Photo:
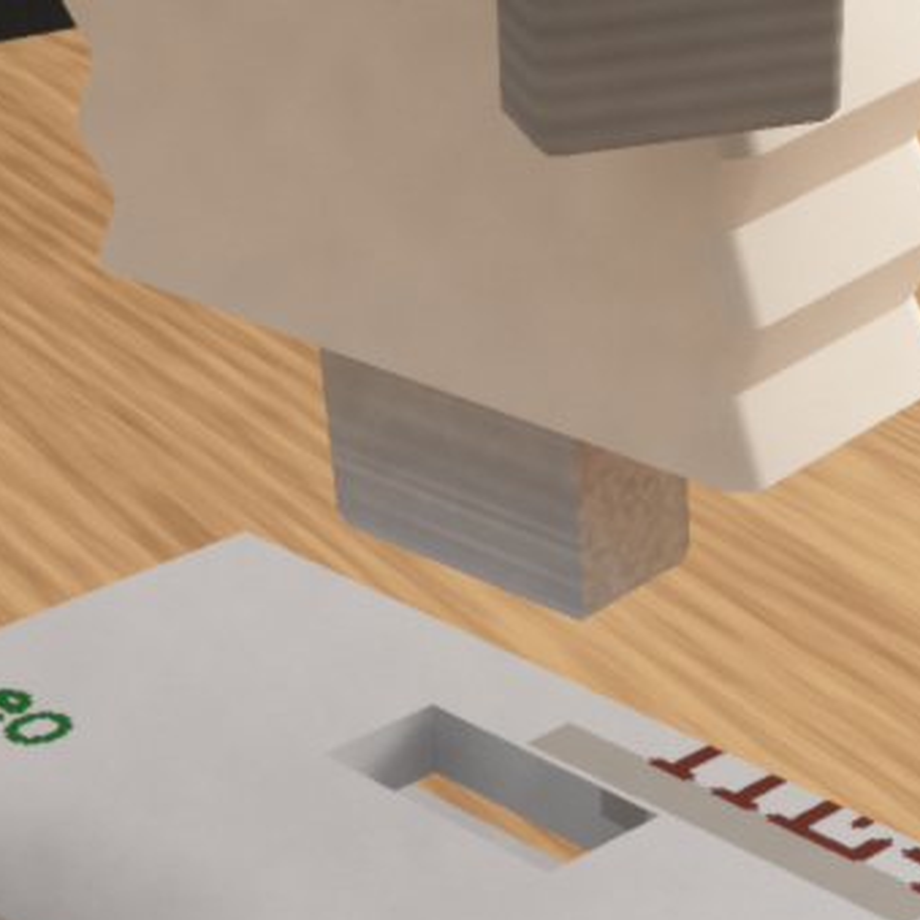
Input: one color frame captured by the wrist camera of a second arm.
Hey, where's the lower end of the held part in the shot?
[510, 543]

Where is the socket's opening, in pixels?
[487, 784]

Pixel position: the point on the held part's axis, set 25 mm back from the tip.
[477, 109]

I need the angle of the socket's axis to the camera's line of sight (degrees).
60°

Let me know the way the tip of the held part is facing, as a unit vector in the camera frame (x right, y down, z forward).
[0.09, 0.80, 0.59]

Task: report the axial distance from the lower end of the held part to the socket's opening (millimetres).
15.4 mm

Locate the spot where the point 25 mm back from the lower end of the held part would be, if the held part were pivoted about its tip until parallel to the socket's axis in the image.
[498, 99]

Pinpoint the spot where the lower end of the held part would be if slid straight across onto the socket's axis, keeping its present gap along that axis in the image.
[479, 547]

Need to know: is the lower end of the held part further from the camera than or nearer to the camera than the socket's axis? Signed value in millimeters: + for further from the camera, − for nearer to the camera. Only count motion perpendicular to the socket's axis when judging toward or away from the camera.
0.3

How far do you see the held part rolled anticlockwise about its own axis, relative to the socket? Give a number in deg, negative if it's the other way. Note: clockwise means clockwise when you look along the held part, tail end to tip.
3

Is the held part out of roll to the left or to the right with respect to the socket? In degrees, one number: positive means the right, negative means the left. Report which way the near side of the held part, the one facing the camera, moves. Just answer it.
3

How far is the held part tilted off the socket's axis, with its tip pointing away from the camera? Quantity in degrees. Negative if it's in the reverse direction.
3

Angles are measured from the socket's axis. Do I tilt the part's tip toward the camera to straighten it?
Yes.

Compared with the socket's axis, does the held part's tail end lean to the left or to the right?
left

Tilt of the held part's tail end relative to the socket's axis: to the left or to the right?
left
